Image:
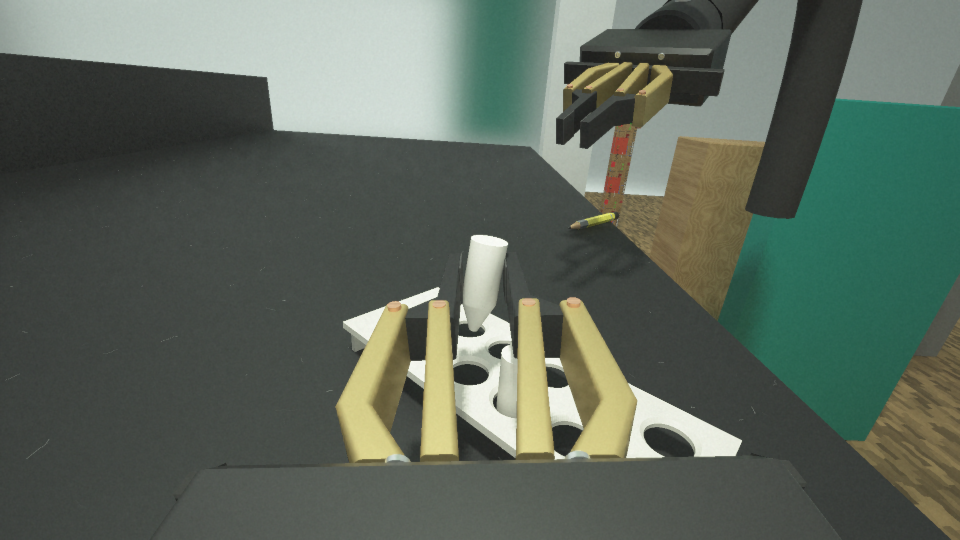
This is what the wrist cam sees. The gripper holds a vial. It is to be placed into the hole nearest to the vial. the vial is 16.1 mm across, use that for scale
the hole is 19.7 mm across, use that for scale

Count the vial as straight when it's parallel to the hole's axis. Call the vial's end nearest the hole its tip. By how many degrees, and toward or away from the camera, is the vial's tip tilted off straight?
4 degrees, toward the camera.
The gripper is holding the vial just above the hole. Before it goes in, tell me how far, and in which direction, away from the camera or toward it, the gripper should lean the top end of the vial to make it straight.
4 degrees, toward the camera
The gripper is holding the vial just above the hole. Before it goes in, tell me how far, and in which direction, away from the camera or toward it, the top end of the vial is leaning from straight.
4 degrees, away from the camera
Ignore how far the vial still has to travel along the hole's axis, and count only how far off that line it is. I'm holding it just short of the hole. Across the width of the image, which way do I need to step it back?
To the left.
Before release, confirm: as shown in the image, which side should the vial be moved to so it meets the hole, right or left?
Left
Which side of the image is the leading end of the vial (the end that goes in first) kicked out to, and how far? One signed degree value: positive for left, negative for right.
6°
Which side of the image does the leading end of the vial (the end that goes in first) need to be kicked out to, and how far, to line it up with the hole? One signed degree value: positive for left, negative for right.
-6°
